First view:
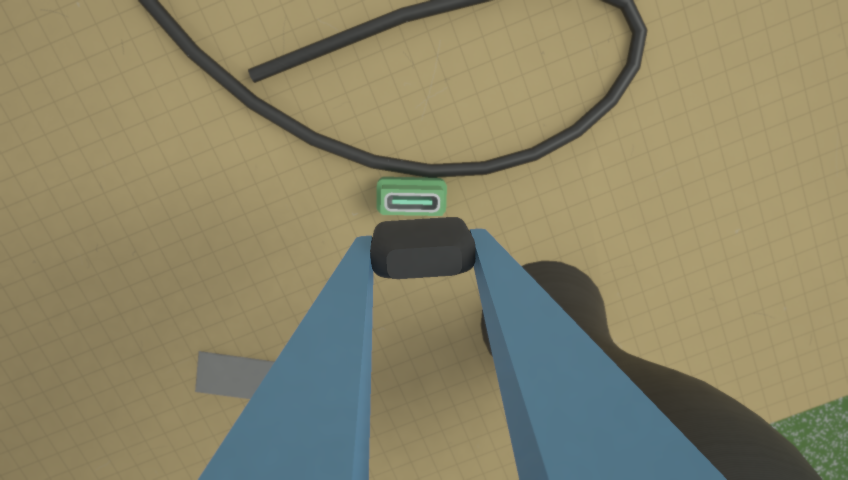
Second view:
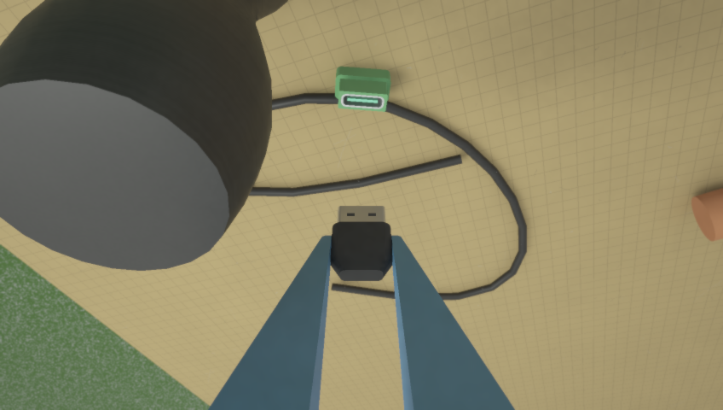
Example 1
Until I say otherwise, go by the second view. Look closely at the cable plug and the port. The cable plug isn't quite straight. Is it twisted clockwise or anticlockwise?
anticlockwise
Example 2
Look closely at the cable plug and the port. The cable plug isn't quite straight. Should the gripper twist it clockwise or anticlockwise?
clockwise
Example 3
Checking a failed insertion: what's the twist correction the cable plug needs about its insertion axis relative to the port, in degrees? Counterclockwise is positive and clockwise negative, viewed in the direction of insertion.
-4.9°
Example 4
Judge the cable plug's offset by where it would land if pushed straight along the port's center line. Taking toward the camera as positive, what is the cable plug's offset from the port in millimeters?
-5.6 mm
